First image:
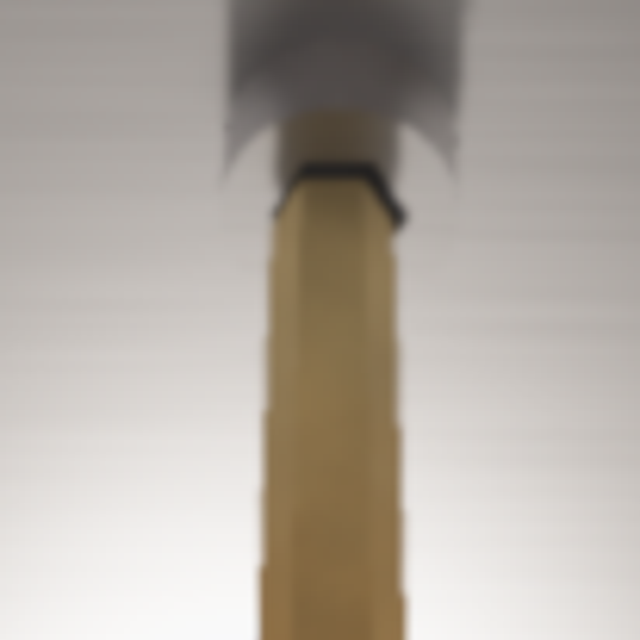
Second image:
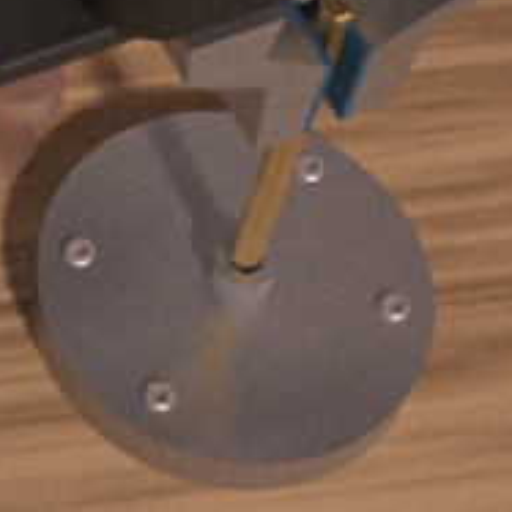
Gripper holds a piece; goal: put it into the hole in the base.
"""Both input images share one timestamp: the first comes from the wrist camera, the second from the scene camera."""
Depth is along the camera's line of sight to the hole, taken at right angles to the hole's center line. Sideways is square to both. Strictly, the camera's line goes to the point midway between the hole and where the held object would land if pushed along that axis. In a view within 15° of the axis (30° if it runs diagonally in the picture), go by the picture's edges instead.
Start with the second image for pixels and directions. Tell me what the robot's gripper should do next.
It's lined up and straight, so slide it straight in.
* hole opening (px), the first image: (339, 216)
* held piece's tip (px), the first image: (332, 224)
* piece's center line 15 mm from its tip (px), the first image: (332, 404)
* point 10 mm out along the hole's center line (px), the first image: (338, 330)
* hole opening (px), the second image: (246, 259)
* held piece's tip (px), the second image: (245, 255)
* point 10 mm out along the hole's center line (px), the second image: (256, 232)
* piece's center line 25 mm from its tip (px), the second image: (270, 187)
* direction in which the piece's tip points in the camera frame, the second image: [-0.03, 0.60, 0.80]
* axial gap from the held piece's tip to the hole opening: 1 mm
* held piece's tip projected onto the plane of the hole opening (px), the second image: (244, 258)
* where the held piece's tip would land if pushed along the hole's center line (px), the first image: (332, 213)
